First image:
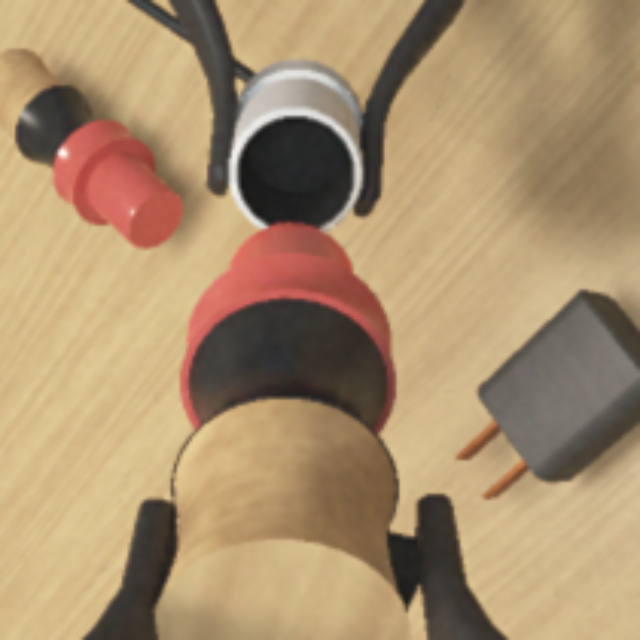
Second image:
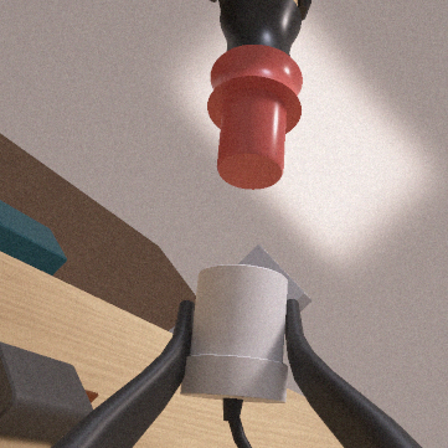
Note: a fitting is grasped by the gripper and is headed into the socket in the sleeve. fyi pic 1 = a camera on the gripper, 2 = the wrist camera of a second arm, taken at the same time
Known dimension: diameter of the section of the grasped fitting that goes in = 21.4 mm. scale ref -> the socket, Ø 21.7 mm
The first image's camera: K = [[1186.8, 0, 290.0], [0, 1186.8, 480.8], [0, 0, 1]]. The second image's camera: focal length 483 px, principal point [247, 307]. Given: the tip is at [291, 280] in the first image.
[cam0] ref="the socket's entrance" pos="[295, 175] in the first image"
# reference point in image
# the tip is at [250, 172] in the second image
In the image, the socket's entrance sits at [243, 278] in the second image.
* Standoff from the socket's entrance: 36.9 mm
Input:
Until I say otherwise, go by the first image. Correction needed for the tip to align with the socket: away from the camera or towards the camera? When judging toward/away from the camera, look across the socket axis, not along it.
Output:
Towards
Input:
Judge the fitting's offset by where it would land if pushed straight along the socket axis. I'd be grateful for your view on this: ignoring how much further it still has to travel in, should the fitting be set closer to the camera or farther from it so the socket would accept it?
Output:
closer
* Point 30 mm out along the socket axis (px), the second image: [250, 183]
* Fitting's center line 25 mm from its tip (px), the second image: [254, 107]
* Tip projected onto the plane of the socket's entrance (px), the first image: [294, 207]
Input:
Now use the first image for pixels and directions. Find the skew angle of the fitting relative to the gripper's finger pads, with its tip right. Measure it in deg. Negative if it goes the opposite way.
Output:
-0.1
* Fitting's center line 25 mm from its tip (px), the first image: [289, 353]
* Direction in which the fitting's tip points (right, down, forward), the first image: [0.01, -0.58, 0.81]
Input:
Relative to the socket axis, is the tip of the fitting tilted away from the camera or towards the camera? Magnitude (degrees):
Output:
Towards, 3.8°
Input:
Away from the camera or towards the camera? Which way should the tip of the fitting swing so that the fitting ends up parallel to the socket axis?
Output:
Away
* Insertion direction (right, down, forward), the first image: [0.02, -0.53, 0.85]
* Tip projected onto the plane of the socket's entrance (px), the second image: [240, 284]
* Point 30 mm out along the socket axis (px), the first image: [293, 229]
